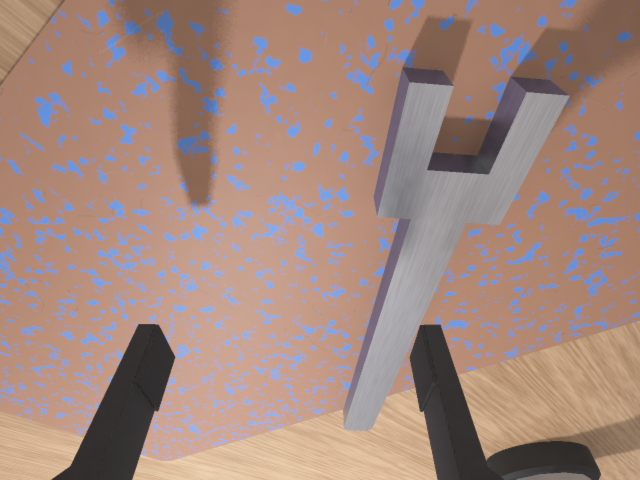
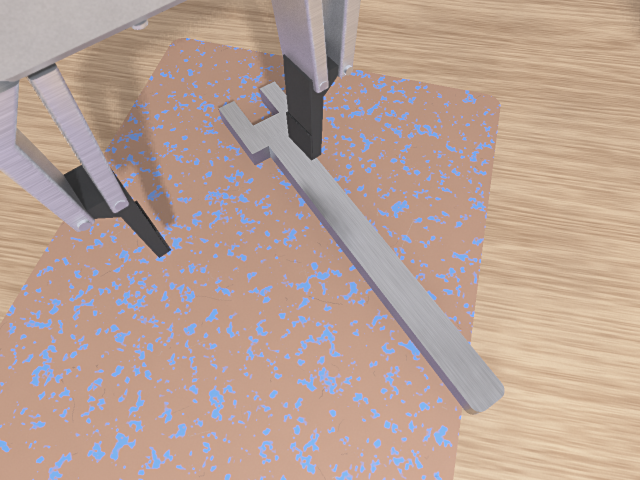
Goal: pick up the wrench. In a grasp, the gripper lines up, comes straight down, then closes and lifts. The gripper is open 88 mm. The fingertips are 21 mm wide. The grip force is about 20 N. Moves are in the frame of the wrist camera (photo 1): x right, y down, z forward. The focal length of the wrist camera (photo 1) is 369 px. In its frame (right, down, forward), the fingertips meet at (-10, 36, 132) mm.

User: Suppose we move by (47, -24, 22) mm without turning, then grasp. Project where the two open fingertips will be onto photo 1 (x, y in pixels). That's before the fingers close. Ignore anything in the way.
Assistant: (303, 268) and (514, 269)

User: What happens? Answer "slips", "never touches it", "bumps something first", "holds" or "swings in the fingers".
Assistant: holds

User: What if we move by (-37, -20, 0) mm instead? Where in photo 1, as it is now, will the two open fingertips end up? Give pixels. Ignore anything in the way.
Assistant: (63, 286) and (310, 286)

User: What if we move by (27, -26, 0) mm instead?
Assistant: (243, 268) and (489, 268)

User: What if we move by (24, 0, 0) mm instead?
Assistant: (235, 341) and (481, 341)

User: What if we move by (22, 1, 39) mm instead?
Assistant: (250, 320) and (440, 321)
